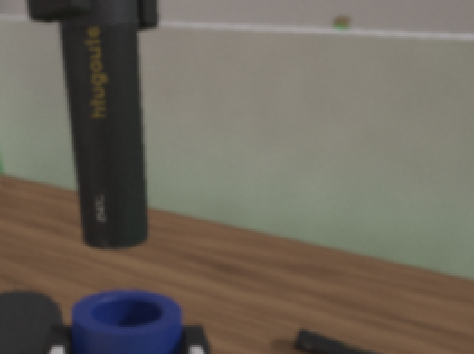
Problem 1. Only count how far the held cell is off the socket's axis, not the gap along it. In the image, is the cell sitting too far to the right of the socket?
No

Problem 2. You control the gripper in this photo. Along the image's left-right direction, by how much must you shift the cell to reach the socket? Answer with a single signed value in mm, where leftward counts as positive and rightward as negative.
-3 mm

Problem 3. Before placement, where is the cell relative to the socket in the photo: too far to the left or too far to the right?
It's too far to the left.

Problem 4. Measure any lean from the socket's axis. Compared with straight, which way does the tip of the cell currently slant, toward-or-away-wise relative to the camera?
Away from the camera

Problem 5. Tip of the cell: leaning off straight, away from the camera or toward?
Away

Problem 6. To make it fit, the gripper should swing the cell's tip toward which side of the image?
Left

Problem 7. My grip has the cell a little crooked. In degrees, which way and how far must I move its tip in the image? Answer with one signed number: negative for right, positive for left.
4°

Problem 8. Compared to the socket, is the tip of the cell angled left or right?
Right.
